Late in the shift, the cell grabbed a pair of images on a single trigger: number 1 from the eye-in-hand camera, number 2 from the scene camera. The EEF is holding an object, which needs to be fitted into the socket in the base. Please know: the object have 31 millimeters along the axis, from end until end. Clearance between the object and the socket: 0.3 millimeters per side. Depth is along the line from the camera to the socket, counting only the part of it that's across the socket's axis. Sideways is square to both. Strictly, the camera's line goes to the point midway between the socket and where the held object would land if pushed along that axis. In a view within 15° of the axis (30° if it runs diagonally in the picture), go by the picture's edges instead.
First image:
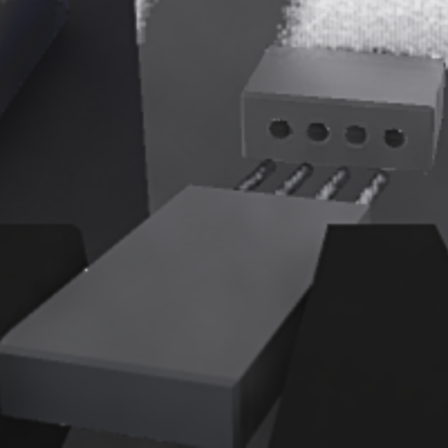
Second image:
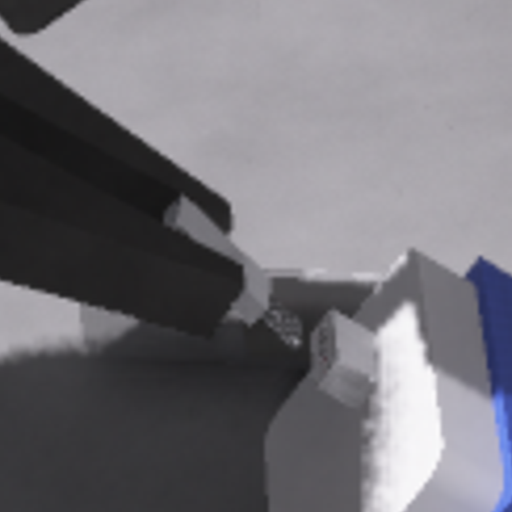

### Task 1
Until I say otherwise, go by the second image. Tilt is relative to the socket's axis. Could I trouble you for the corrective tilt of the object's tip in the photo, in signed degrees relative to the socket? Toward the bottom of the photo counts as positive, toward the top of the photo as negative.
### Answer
-13.6°
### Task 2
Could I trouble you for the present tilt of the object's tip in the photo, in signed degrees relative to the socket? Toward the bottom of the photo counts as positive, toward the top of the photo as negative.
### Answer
+13.6°
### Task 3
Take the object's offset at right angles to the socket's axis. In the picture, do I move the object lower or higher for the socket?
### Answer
Move it higher in the picture.
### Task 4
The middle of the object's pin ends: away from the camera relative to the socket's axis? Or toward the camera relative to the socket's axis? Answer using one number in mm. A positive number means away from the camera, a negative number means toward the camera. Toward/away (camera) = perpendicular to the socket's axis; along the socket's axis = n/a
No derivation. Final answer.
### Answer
+1
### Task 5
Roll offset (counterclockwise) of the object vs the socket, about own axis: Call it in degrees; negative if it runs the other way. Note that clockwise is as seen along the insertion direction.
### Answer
+4.1
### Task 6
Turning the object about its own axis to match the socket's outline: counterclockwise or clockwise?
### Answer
clockwise
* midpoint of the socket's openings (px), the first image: [336, 135]
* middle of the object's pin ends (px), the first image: [325, 172]
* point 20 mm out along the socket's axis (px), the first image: [278, 290]
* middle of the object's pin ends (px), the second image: [299, 339]
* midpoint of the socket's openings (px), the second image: [322, 346]
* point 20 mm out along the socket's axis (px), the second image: [227, 292]
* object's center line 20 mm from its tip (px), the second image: [217, 261]
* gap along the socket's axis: 4 mm
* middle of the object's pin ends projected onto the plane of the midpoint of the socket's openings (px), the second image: [319, 350]
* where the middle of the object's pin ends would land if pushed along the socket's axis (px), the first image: [335, 144]
